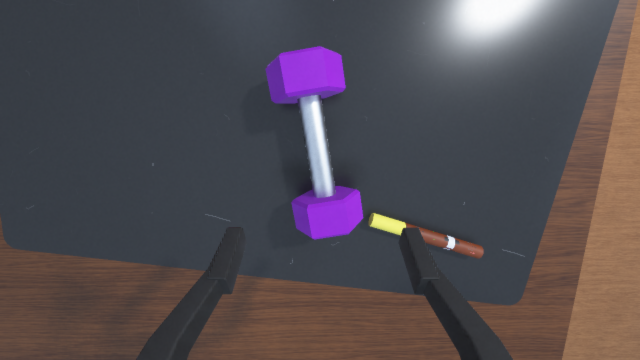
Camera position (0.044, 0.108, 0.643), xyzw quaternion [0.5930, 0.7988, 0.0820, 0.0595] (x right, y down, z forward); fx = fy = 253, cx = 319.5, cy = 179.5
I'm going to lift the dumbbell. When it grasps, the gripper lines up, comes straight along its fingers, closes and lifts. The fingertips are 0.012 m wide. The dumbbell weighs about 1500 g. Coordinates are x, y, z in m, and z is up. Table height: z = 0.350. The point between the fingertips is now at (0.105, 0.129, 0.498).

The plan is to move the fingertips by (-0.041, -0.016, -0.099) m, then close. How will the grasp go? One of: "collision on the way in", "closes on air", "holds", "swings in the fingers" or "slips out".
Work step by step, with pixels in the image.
Open fingertips: (268, 149) and (367, 149)
Their height above the table: 0.049 m
Way in: clear.
Between the pads: nothing. They close 0.003 m short of it.
Answer: closes on air

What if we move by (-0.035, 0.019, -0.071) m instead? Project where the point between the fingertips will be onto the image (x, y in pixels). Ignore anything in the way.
(354, 171)

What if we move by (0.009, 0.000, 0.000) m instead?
(318, 248)

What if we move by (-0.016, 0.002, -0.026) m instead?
(331, 200)

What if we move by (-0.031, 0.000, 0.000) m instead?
(337, 188)
